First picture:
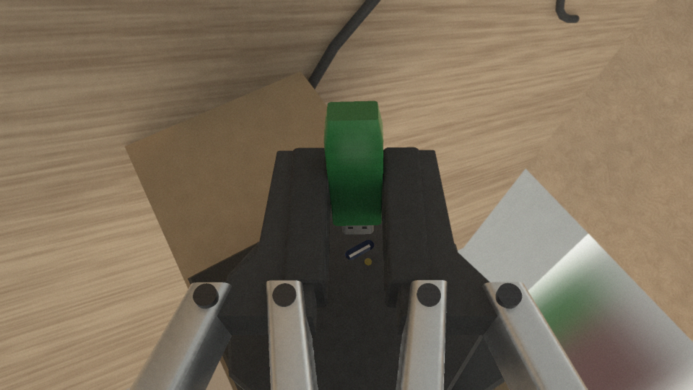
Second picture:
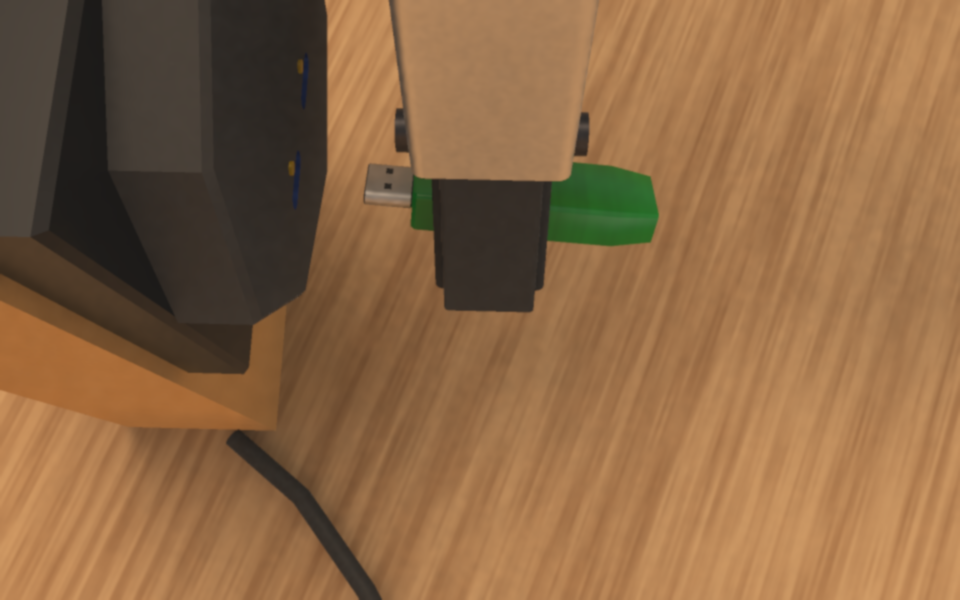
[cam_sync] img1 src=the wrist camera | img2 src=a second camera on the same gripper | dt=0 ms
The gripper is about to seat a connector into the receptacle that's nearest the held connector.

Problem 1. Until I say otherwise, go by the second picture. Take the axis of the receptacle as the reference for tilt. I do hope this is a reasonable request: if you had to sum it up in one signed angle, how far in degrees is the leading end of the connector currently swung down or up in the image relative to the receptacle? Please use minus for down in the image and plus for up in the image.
+4°

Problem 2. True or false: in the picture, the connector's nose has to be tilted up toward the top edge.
False

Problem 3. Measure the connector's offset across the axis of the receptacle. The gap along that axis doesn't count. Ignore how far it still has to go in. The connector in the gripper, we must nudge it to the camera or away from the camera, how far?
To the camera, 0.9 mm.

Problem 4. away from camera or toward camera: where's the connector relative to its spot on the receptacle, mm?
away from camera, 0.9 mm

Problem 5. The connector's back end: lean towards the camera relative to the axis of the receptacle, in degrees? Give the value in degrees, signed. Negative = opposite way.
-5

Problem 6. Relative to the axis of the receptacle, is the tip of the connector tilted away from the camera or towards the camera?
Towards

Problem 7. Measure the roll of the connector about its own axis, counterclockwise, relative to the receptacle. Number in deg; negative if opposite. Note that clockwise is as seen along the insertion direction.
-31
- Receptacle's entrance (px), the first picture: (359, 249)
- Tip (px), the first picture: (357, 230)
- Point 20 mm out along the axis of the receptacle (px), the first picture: (360, 214)
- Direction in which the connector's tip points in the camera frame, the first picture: [0.04, 0.61, 0.79]
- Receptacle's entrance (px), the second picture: (296, 180)
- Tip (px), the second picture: (365, 183)
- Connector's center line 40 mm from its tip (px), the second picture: (632, 207)
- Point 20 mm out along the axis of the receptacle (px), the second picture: (433, 183)
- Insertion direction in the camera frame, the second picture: [-1.00, -0.02, 0.01]
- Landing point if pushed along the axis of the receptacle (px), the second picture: (298, 181)
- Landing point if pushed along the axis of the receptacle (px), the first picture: (357, 247)
